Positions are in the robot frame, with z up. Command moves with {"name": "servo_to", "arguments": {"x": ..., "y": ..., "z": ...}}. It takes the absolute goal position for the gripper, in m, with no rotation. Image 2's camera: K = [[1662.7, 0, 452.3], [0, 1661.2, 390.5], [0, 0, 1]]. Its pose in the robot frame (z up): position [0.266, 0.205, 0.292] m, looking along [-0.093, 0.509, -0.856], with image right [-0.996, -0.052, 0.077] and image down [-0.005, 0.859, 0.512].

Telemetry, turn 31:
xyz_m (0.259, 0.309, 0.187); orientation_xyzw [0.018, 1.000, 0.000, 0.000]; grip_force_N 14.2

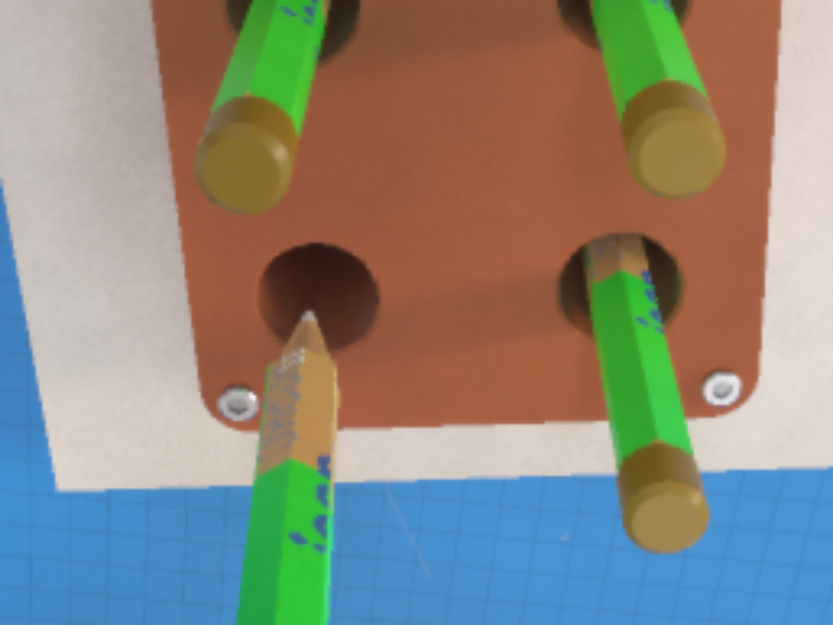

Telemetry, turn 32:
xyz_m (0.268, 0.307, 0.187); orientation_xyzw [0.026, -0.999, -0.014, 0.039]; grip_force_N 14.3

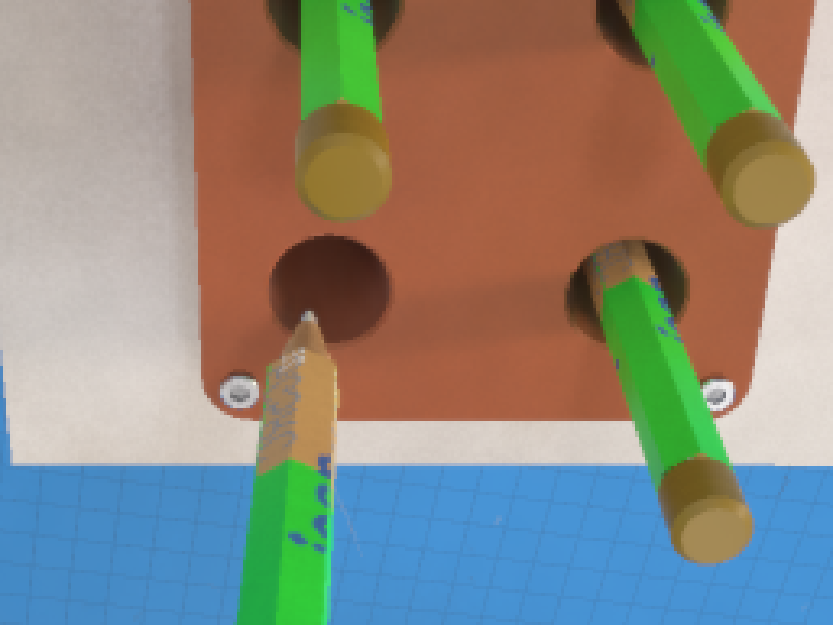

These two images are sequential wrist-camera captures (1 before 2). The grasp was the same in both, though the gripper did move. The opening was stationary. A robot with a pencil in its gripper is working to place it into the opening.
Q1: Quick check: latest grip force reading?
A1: 14.3 N
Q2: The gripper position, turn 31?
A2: (0.259, 0.309, 0.187)
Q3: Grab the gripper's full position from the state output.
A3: (0.268, 0.307, 0.187)
